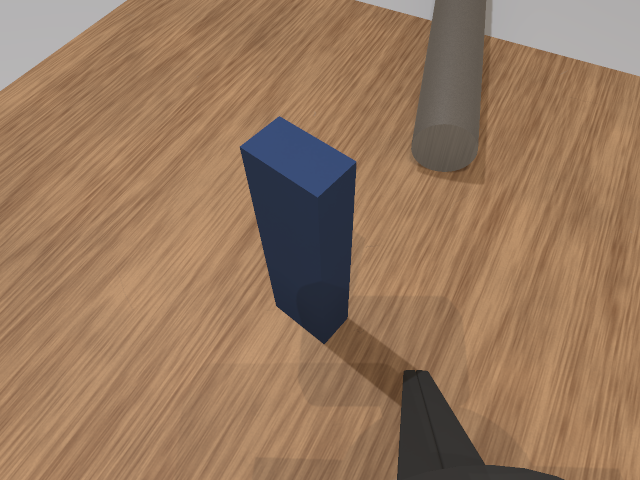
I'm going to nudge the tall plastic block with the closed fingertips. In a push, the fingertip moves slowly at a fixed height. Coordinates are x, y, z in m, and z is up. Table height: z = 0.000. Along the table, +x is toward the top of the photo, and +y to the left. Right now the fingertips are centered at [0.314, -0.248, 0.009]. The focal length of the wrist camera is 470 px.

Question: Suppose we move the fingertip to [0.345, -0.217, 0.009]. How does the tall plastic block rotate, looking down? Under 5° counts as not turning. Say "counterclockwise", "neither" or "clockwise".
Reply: counterclockwise
